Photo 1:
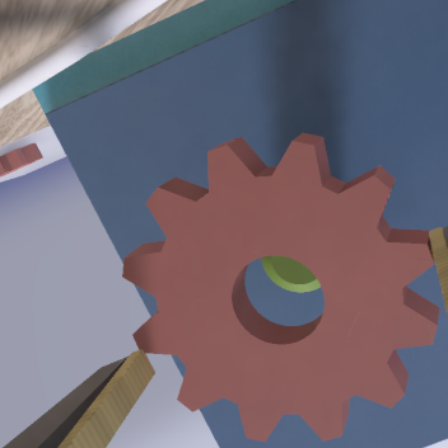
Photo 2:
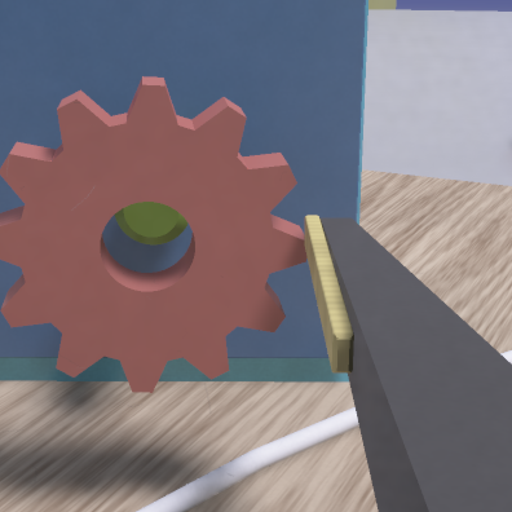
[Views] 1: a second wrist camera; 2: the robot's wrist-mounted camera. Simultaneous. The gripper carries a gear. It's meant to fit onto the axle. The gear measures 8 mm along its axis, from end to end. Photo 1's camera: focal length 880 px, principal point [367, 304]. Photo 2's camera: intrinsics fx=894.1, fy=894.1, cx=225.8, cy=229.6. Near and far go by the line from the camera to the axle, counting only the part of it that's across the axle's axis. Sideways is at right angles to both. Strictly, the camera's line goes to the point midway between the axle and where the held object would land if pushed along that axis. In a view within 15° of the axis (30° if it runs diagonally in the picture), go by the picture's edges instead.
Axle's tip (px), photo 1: [298, 257]
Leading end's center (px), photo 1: [288, 284]
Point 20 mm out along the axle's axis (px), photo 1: [286, 290]
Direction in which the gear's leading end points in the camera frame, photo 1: [0.12, -0.32, 0.94]
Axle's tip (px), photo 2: [151, 210]
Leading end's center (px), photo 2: [147, 230]
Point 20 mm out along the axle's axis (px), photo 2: [138, 247]
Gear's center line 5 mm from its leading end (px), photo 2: [147, 240]
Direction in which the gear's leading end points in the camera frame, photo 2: [-0.09, -0.31, 0.95]
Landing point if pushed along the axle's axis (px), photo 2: [155, 207]
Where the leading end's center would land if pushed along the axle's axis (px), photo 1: [296, 262]
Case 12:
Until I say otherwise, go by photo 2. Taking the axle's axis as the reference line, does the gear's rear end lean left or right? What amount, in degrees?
6° right
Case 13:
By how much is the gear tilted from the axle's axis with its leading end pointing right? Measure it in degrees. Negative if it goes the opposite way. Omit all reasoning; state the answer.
-6
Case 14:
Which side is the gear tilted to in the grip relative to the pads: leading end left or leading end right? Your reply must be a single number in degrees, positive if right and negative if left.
-6
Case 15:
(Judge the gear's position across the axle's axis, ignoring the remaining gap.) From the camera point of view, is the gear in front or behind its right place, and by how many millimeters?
In front, 0.9 mm
